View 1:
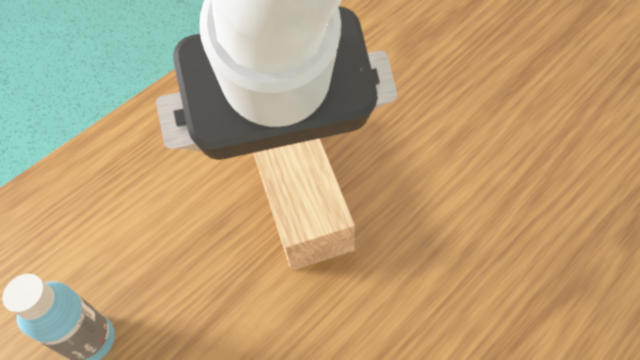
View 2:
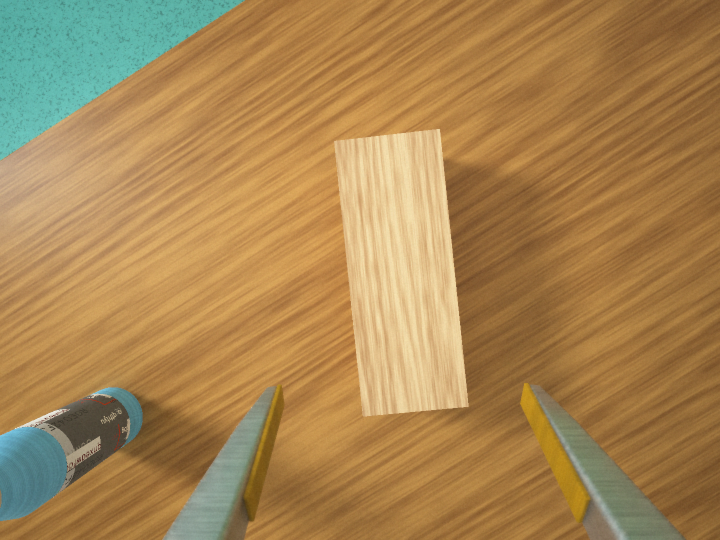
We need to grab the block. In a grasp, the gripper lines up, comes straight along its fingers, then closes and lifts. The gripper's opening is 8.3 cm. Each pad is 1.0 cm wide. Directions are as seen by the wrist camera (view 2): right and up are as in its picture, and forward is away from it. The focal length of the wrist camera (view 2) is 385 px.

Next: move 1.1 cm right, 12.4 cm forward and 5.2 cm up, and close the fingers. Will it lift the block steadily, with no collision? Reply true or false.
true
